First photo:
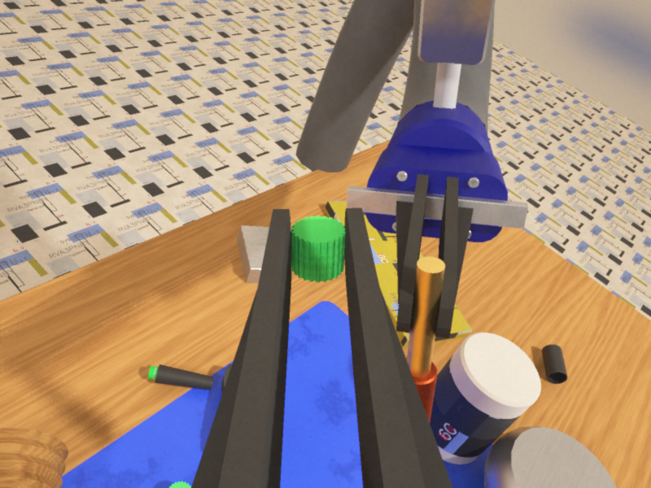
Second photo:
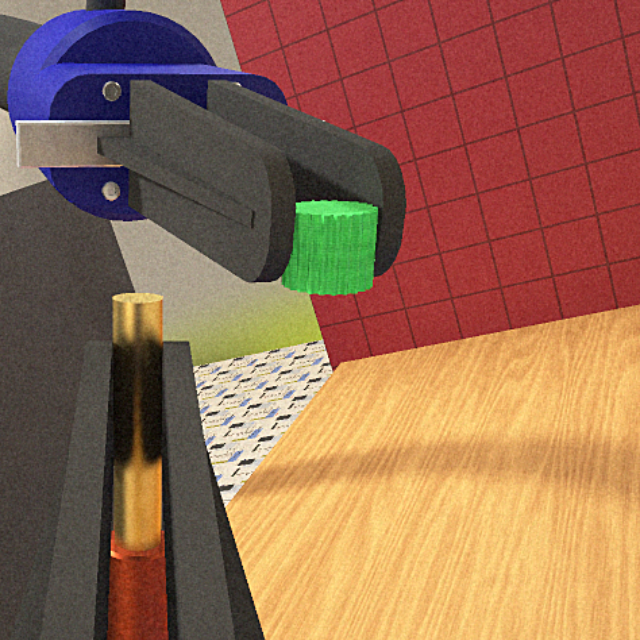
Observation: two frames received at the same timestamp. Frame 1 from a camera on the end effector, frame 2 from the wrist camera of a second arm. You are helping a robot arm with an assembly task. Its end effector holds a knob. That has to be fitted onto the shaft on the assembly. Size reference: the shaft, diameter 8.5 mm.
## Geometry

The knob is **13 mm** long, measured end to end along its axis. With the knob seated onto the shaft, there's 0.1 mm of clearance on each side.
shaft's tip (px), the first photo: (431, 264)
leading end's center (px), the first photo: (317, 267)
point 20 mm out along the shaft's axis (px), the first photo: (438, 208)
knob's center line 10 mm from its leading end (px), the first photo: (318, 238)
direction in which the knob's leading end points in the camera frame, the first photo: [-0.03, 0.85, 0.52]
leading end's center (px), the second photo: (326, 284)
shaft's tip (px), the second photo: (137, 297)
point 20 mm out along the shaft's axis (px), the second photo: (137, 175)
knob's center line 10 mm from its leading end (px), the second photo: (329, 227)
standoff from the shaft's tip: 0.06 cm
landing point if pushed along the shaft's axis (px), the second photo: (326, 287)
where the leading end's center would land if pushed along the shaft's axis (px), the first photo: (317, 268)
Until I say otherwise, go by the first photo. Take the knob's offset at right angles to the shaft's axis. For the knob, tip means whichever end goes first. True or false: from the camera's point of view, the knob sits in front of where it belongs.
True
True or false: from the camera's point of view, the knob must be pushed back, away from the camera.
True
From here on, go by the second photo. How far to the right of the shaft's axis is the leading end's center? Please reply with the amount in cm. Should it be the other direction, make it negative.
3.22
